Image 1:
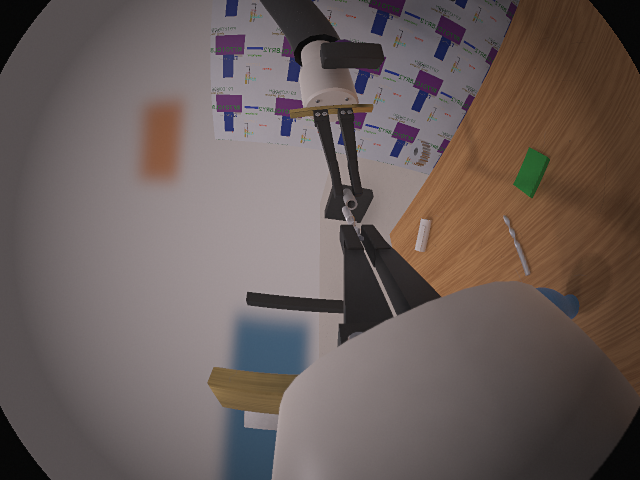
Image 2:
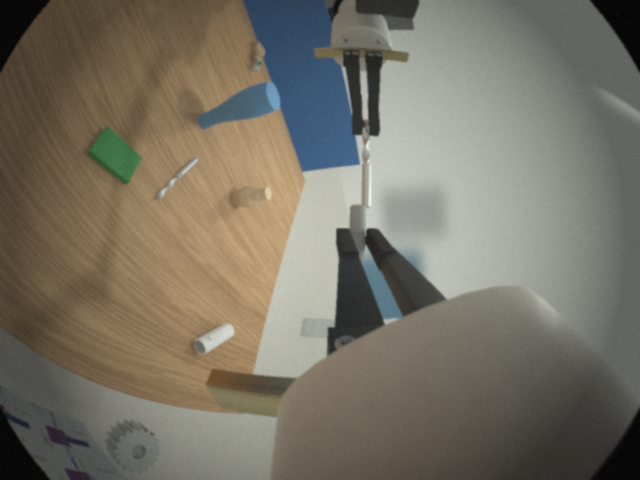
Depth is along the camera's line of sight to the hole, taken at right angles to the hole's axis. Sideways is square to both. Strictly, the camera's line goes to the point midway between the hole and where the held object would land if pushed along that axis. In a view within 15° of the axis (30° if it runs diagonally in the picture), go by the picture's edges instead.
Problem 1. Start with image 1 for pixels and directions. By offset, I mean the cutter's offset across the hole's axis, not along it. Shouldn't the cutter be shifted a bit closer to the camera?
Yes
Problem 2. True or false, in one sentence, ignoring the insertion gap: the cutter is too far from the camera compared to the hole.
True, it is too far from the camera.
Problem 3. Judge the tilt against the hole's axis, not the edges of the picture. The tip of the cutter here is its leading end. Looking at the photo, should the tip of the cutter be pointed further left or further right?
It should be pointed further right.
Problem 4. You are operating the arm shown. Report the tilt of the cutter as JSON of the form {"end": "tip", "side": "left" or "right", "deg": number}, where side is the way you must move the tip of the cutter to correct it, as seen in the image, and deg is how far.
{"end": "tip", "side": "right", "deg": 2}
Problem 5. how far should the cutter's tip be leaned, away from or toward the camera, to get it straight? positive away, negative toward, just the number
-7°
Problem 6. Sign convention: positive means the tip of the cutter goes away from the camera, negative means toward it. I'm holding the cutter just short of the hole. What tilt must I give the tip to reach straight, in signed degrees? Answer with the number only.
-7
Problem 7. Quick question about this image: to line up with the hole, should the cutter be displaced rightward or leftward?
It should be displaced rightward.
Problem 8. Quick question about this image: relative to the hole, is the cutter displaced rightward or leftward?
It's displaced leftward.
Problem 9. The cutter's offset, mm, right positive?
-7.2 mm
